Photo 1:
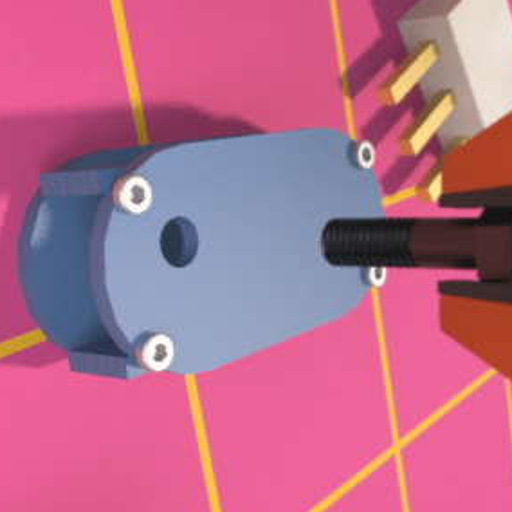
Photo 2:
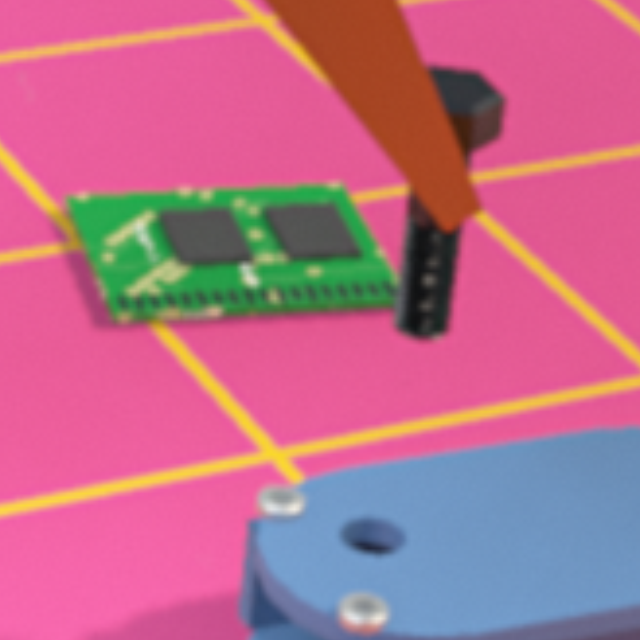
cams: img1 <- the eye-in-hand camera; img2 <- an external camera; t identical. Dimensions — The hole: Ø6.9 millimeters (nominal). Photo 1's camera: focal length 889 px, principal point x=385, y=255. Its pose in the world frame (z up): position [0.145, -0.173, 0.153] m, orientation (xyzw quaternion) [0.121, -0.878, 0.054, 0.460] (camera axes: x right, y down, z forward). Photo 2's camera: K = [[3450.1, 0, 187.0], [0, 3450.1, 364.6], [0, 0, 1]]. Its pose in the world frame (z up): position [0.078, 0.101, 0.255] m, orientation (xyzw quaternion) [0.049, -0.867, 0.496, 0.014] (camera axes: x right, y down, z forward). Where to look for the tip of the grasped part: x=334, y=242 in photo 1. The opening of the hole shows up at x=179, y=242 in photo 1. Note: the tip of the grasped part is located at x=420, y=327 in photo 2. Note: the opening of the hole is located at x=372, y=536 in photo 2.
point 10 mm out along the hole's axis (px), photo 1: x=233, y=242
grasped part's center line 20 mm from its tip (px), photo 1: x=480, y=243
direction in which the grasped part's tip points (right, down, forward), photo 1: [-0.82, -0.02, 0.57]
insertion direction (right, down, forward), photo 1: [-0.82, -0.02, 0.57]
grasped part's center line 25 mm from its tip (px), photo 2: x=449, y=100
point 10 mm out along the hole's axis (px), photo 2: x=382, y=453
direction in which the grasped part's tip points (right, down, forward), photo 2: [-0.07, 0.86, 0.51]
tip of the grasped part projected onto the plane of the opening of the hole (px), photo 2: x=394, y=533
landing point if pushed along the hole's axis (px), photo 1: x=193, y=240
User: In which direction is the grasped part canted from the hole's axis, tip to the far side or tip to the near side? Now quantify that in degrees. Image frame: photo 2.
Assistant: 0°
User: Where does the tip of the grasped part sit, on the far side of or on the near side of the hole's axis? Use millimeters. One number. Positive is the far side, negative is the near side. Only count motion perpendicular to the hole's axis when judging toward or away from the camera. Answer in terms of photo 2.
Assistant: 1.0
